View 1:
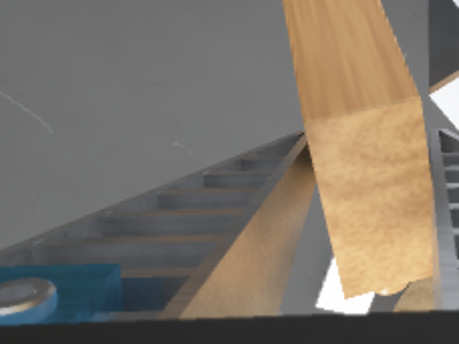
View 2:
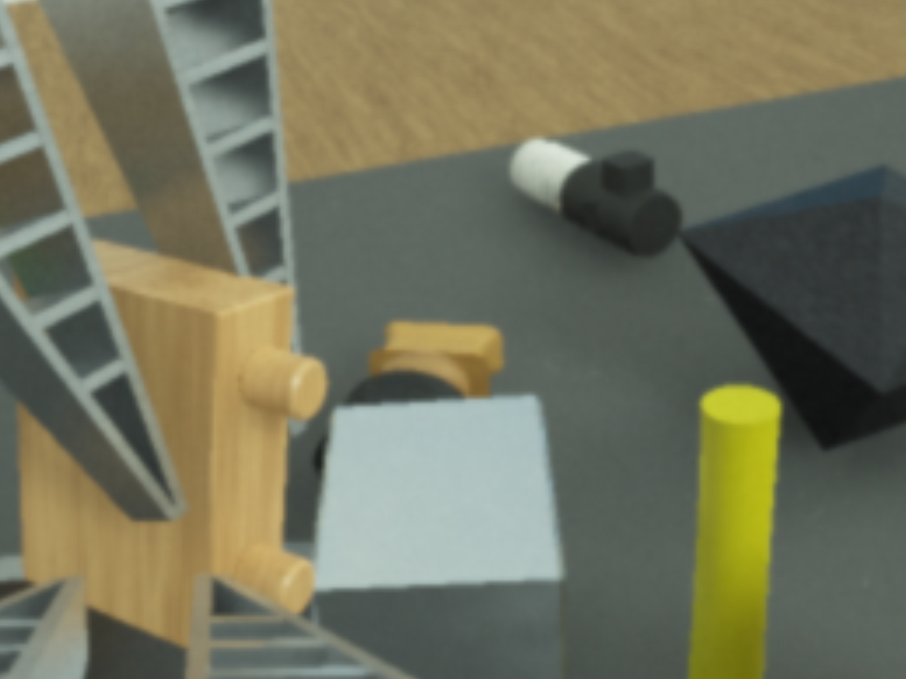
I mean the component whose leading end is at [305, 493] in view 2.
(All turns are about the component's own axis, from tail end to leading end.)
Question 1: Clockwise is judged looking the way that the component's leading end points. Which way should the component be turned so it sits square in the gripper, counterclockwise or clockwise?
clockwise
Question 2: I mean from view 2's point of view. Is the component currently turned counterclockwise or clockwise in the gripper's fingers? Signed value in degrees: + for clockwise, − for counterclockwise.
13
